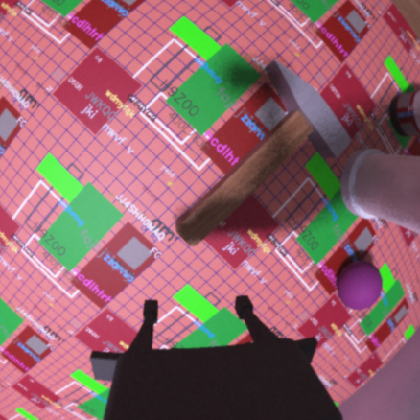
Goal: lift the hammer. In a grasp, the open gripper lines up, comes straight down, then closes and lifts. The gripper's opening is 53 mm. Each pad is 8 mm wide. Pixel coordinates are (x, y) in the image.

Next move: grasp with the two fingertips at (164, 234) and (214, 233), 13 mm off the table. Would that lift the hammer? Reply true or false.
false
